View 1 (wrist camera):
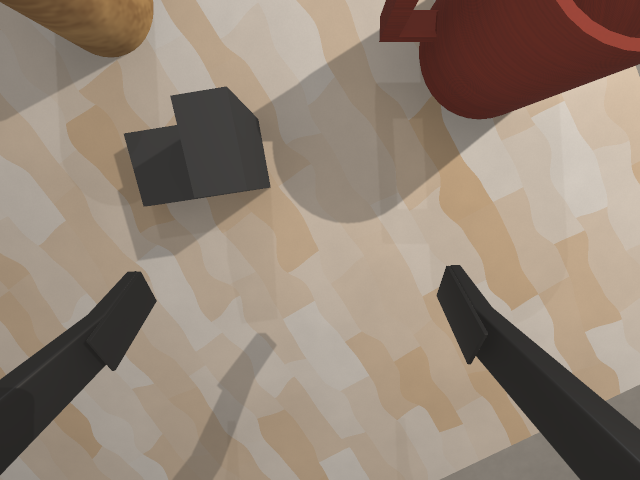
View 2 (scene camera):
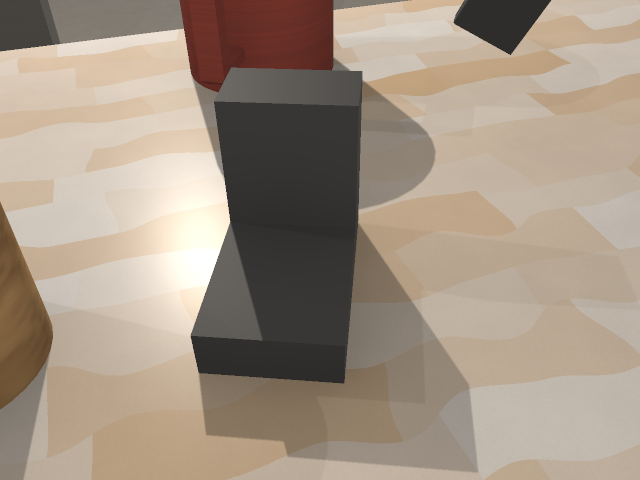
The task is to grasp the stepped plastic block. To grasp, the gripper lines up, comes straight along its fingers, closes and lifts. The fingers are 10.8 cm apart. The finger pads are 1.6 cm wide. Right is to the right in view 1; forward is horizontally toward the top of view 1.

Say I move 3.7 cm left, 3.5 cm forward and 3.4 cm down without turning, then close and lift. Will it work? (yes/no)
yes
